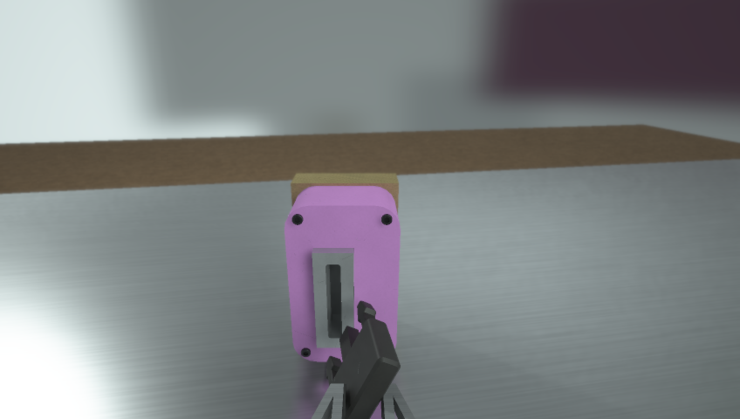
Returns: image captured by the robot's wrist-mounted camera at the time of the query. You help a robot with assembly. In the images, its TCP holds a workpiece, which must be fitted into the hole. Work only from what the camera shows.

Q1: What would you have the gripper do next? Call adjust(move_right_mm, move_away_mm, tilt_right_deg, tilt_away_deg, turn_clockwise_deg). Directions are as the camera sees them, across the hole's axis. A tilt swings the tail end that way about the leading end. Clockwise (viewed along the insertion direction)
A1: adjust(-6.9, -9.6, -8, 4, -27)
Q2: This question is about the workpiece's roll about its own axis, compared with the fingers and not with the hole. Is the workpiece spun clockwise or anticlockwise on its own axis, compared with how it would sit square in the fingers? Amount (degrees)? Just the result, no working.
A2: 27 degrees clockwise
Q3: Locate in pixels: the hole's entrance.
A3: (334, 302)
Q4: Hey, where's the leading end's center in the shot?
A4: (348, 333)
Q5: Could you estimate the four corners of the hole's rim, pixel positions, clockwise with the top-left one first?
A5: (325, 264), (340, 264), (342, 338), (328, 338)
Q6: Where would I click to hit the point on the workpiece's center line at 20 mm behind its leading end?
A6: (354, 366)
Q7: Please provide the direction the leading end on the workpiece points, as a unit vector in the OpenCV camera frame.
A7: [-0.14, -0.30, 0.94]
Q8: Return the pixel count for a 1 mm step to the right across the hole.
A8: 2.4
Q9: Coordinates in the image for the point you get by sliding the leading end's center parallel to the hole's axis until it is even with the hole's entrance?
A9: (349, 323)
